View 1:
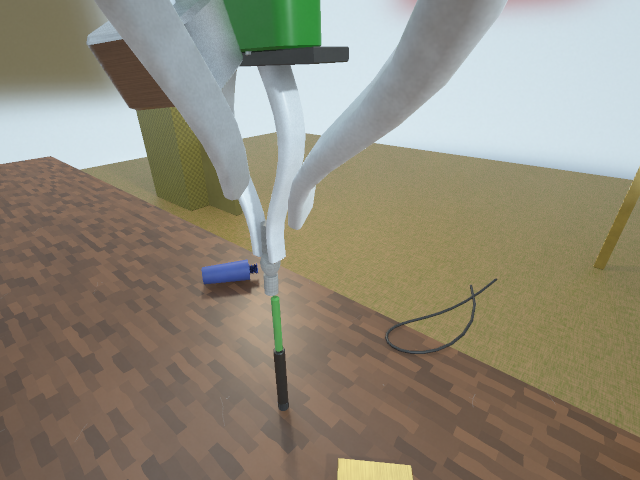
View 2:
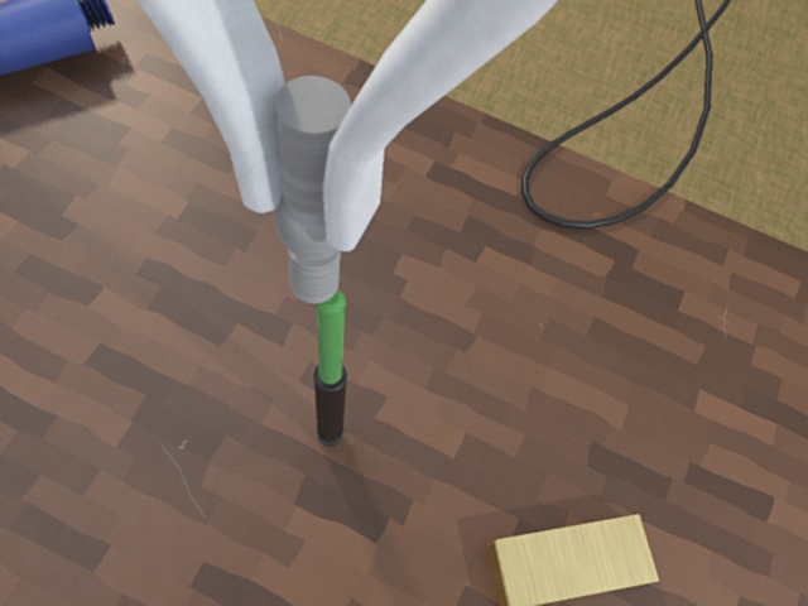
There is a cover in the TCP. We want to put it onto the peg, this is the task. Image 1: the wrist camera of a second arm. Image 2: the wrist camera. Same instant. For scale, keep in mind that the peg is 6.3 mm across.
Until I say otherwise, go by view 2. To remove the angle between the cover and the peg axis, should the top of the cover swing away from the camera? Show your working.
If it were straight, the cover would be seen about 26° from end-on
It's seen about 29° from end-on
Its top leans 29 - 26 = 3° away from the camera, so its leading end points toward the camera
Answer: no

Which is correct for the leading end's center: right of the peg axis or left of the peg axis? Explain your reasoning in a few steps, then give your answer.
Leading end at (314, 282), peg at (330, 297)
Gap along the axis ≈ 1.5 mm
Pushed straight on, it lands at (314, 285)
Its miss has a component of 16.0 px left
Scale that way ≈ 4.64 px/mm
Offset = 16.0 / 4.64 = 3.4 mm
Answer: left

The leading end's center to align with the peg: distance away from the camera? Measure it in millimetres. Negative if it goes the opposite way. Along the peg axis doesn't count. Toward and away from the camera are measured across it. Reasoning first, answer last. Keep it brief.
View 2: leading end at (314, 282), peg at (330, 297)
View 1: leading end at (271, 292), peg at (274, 296)
Let g be the gap along the axis, d the offset away from view 2's camera, and s the offset to the right in view 2
s ≈ -3.5 mm
In view 2 it looks 3.3 mm out along the axis: 0.42 g + 0.91 d + 0.02 s = 3.3
In view 1 it looks 3.6 mm out along the axis: 0.8 g + 0.56 d - 0.21 s = 3.6
Solving: g = 1.5 mm, d = 3.0 mm
Answer: -3.0
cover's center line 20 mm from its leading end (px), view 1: (270, 268)
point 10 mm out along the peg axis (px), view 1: (274, 285)
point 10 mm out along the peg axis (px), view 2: (330, 277)
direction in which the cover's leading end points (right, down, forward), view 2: [-0.11, 0.46, 0.88]
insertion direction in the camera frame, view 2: [-0.10, 0.41, 0.91]
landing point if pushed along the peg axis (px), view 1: (271, 293)

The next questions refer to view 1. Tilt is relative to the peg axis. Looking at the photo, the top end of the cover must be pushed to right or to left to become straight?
left
